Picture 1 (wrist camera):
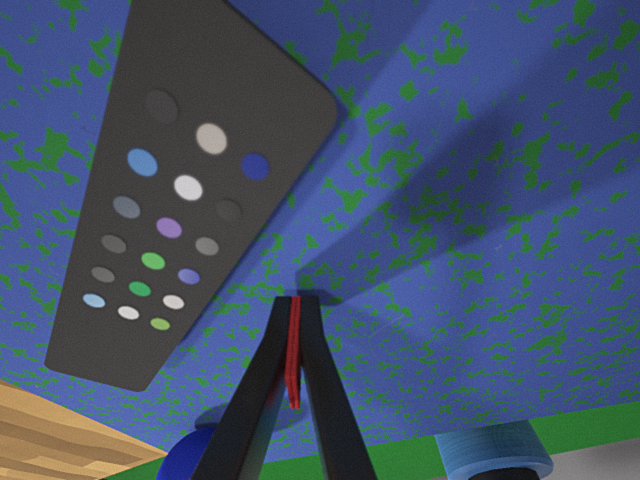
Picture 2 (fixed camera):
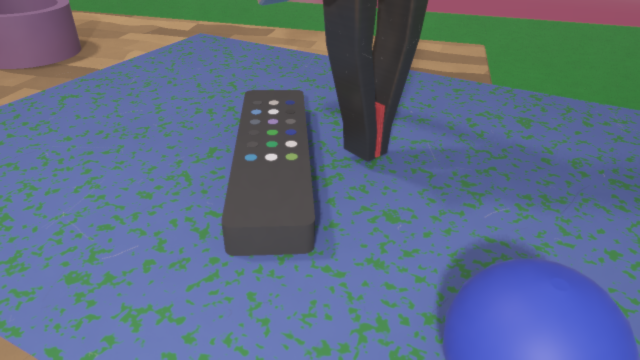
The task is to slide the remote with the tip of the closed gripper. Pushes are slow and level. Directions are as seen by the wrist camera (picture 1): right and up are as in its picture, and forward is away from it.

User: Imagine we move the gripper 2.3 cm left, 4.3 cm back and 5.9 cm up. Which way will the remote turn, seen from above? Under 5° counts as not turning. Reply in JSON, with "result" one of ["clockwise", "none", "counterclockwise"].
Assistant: {"result": "counterclockwise"}
